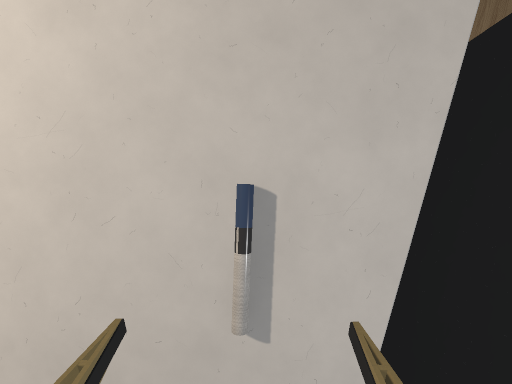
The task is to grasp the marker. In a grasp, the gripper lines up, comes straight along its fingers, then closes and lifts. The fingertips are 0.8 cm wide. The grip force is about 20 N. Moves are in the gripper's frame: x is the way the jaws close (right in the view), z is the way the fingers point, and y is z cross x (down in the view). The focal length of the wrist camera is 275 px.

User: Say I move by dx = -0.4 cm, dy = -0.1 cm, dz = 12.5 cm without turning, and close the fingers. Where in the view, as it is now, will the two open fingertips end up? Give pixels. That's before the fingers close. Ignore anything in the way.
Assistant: [184, 208] and [301, 209]

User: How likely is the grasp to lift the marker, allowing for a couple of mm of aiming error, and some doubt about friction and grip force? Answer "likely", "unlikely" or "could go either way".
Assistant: unlikely

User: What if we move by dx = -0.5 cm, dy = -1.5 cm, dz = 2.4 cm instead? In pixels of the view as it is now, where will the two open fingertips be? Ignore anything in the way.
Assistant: [130, 266] and [329, 268]

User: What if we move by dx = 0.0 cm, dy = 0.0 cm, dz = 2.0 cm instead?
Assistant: [142, 293] and [337, 295]

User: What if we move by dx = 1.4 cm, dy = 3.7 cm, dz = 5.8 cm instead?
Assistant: [191, 295] and [337, 297]

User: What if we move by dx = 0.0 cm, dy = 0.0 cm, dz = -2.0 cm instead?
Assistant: [102, 366] and [364, 370]
